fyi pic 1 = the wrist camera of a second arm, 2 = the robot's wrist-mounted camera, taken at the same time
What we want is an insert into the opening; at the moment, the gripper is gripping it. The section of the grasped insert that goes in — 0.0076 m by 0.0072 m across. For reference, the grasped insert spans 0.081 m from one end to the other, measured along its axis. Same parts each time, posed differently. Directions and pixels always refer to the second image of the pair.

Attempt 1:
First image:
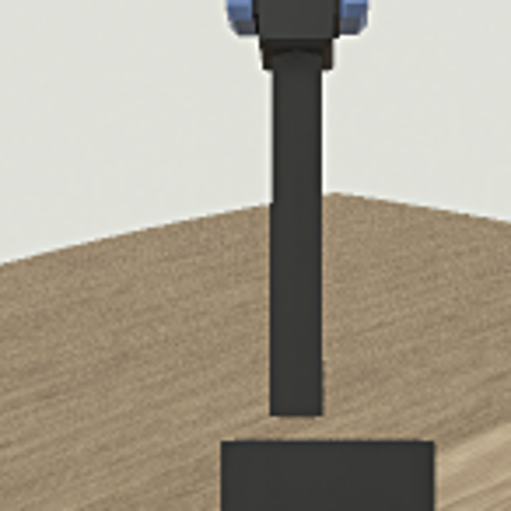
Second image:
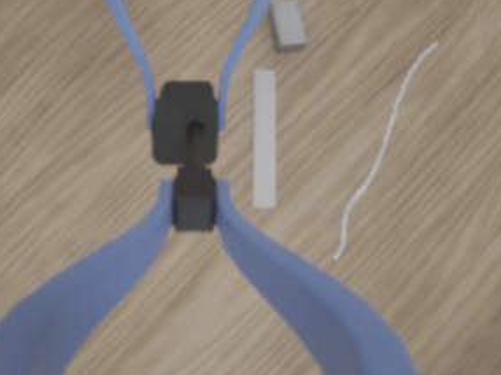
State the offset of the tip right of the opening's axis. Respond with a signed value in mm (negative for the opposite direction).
-0.1

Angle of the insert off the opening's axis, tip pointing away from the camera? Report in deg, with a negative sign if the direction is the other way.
0.5

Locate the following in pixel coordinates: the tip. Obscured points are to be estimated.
[194, 132]

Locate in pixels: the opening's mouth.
[195, 129]

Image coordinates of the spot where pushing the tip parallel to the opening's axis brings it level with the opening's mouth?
[194, 129]

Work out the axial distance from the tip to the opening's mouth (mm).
3.7 mm

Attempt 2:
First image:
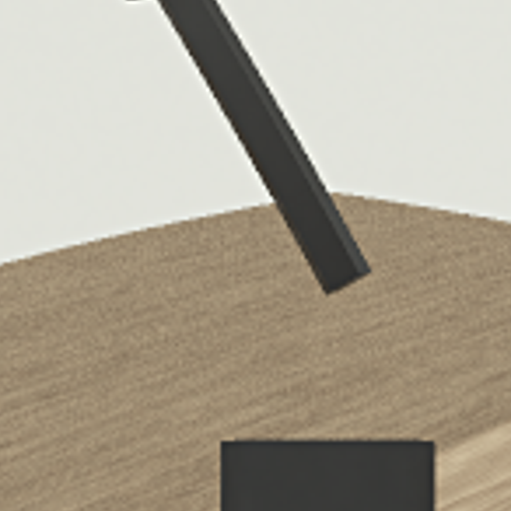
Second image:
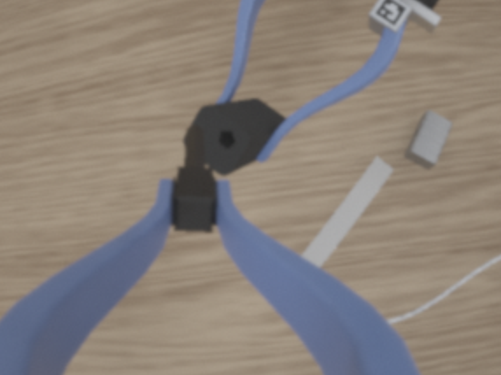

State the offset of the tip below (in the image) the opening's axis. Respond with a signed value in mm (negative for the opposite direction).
-7.3

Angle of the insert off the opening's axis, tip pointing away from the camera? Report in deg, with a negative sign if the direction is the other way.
23.4

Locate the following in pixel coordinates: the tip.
[194, 132]

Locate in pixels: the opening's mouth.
[226, 139]

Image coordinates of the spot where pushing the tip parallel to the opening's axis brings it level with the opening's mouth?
[216, 126]

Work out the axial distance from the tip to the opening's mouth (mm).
22.8 mm

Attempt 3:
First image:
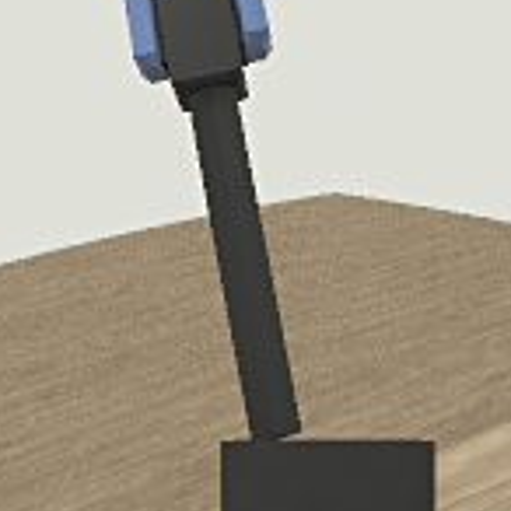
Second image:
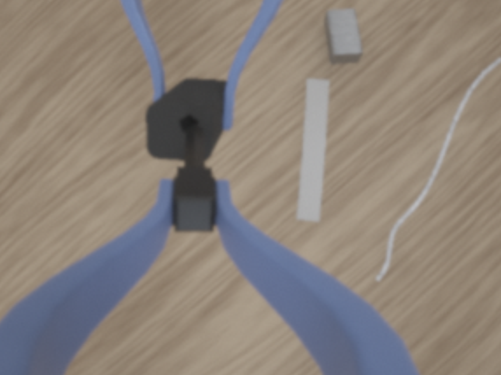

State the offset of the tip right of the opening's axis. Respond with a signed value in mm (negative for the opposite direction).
2.8

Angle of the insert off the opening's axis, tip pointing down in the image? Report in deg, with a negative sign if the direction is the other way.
-1.1

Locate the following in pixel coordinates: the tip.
[194, 132]

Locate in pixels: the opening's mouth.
[188, 124]

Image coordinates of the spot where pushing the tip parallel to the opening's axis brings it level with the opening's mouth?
[195, 131]

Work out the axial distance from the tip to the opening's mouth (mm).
0.8 mm
